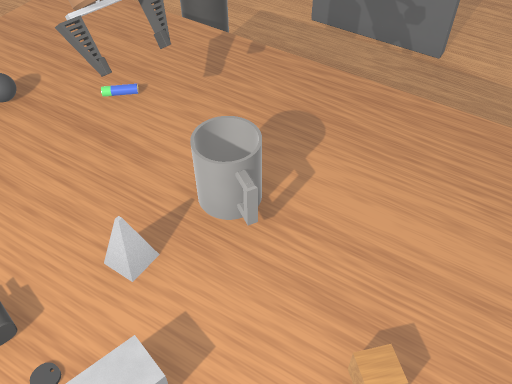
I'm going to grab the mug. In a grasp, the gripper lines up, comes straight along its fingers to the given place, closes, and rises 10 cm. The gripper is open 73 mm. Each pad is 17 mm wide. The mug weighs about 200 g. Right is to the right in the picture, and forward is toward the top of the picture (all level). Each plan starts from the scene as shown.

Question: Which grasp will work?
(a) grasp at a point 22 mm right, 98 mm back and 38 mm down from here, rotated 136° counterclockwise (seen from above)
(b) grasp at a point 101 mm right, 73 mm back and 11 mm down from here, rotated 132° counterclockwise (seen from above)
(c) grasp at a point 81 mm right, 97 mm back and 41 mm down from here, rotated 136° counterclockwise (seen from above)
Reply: (c)

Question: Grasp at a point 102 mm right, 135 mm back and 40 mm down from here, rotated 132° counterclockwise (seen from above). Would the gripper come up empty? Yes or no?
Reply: No

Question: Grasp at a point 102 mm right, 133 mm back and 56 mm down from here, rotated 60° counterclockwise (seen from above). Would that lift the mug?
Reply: No
